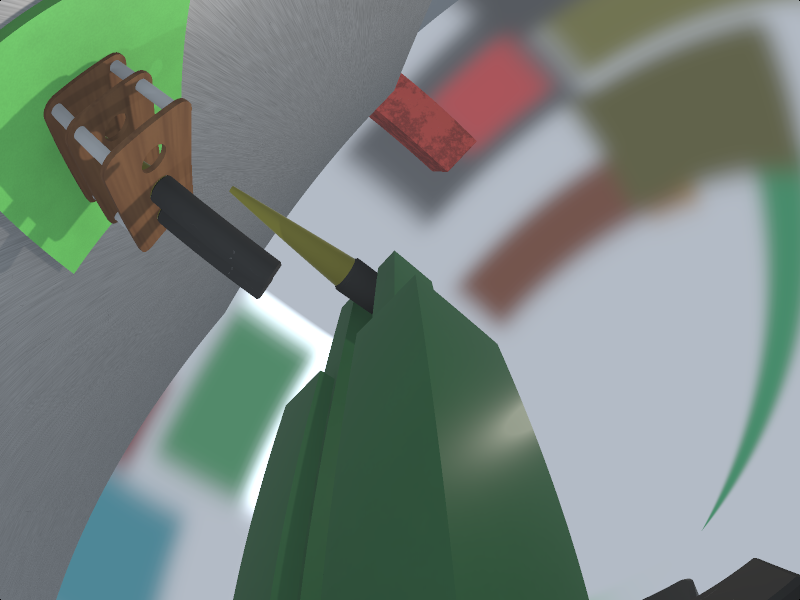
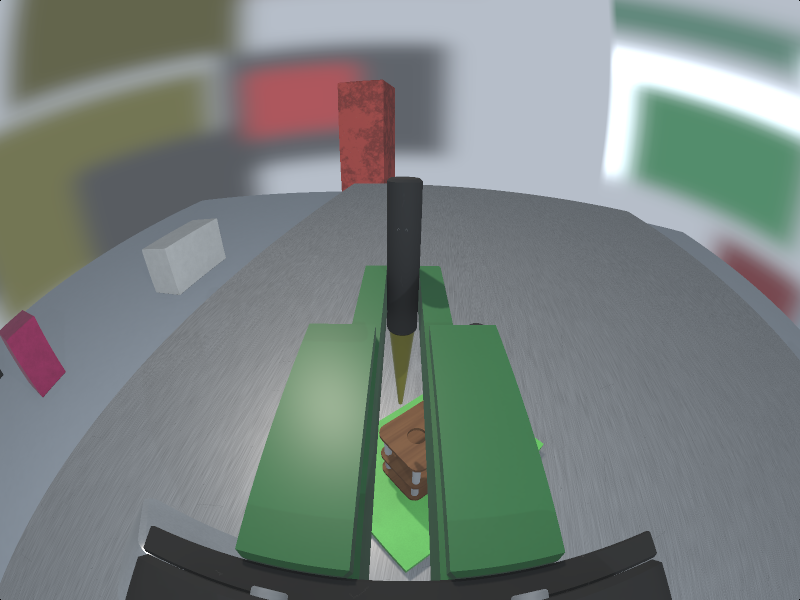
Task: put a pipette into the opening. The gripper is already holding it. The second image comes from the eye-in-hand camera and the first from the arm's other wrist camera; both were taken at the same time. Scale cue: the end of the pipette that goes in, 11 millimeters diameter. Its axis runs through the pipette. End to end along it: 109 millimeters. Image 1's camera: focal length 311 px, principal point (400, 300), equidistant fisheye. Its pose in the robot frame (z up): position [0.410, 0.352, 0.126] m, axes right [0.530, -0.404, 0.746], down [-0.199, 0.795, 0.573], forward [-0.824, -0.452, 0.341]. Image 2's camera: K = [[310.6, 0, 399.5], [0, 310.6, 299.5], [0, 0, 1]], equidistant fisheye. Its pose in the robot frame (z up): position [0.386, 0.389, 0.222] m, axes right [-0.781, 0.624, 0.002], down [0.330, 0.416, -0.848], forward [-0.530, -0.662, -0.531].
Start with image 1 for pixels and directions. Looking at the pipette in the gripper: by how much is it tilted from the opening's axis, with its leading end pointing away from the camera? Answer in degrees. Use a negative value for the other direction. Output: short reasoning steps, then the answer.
Leading end at (231, 188)
50 mm back along its center line: (353, 278)
If it were straight, that would be at (353, 281)
The difference has a component of 1.9 px away from the camera
At about 0.58 px/mm, that's 1.9 / 0.58 = 3.3 mm
Its tail end leans asin(3.3 / 50) = 4° that way, so its leading end points towards the camera
Answer: -4
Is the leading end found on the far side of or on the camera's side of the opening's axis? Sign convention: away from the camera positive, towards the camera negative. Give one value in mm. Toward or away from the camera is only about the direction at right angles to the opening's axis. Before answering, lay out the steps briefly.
Image 1: leading end at (231, 188), opening at (154, 158)
Image 2: leading end at (400, 402), opening at (416, 435)
Let g be the gap along the axis, d the offset away from image 1's camera, and s the offset downward in image 1
s ≈ -8.0 mm
In image 1 it looks 26.1 mm out along the axis: 0.85 g + 0.53 d + 0.02 s = 26.1
In image 2 it looks 16.6 mm out along the axis: 0.54 g + 0.78 d - 0.31 s = 16.6
Solving: g = 34.5 mm, d = -5.8 mm
Answer: -5.8
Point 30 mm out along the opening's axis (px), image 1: (210, 204)
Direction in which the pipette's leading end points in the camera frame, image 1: [-0.73, -0.55, -0.40]
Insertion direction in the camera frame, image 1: [-0.75, -0.57, -0.34]
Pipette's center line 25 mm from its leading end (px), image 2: (401, 366)
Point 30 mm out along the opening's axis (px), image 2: (419, 405)
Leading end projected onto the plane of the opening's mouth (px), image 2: (400, 438)
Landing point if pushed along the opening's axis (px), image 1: (161, 134)
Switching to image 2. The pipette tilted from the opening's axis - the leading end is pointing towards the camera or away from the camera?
Towards
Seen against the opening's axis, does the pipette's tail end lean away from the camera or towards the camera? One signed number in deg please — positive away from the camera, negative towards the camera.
4
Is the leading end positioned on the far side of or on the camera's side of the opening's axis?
Camera's side
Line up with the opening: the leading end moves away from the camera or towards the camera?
Away
